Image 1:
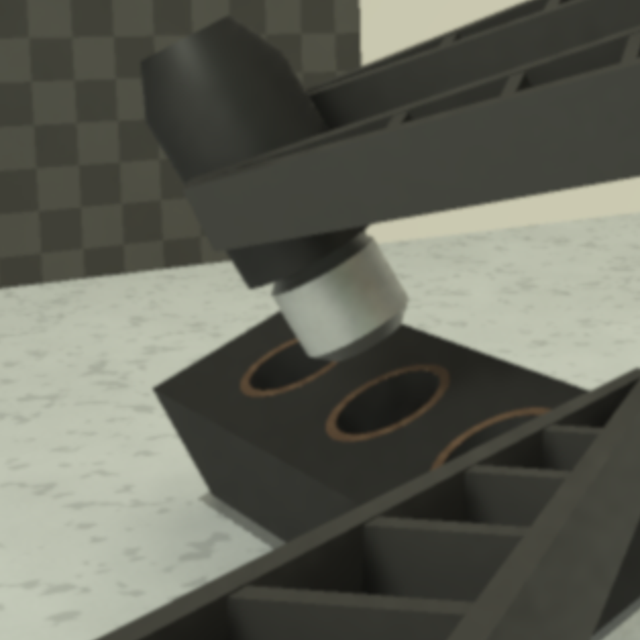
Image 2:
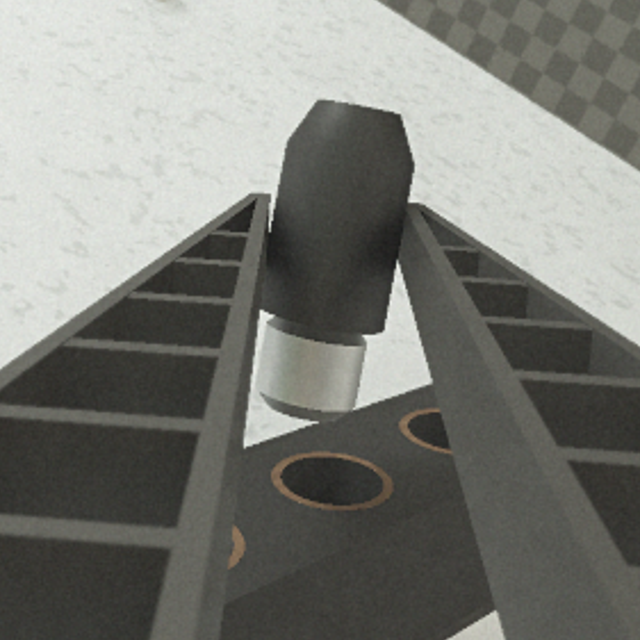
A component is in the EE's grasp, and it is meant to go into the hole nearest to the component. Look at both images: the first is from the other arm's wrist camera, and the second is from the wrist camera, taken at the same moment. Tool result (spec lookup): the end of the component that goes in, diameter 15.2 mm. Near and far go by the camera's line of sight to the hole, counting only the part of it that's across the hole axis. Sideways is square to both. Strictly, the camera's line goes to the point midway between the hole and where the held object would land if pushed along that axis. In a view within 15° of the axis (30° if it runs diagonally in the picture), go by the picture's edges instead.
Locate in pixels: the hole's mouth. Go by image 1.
[388, 401]

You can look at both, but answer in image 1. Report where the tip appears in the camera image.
[367, 339]

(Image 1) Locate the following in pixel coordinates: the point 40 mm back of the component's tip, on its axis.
[208, 77]

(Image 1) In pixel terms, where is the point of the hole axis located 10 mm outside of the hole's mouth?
[358, 342]

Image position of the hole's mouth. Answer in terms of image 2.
[331, 480]

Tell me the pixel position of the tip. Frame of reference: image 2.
[302, 410]

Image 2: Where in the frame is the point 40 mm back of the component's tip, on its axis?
[352, 144]

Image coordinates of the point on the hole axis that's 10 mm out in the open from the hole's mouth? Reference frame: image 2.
[336, 417]

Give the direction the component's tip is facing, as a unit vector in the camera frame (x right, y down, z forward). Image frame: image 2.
[-0.19, 0.98, -0.01]

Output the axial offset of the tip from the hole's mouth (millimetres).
12.5 mm

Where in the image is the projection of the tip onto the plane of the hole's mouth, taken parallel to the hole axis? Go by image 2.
[297, 489]

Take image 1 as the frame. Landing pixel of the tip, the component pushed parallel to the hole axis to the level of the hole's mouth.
[404, 415]

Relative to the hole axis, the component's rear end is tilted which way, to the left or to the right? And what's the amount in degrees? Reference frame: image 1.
left, 4.7°

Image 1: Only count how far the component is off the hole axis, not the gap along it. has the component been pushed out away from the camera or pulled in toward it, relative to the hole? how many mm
pulled in toward the camera, 6.5 mm

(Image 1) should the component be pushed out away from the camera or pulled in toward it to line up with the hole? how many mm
pushed out away from the camera, 6.5 mm

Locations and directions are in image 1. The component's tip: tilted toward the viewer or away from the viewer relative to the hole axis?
toward

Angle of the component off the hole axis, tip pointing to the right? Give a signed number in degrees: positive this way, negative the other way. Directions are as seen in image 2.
-6.9

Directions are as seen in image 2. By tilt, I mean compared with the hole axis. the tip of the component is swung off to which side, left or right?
left

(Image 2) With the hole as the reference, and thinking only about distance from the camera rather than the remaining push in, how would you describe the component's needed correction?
Further from the camera

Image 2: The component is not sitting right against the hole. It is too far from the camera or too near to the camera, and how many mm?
Too near to the camera, by 4.1 mm.
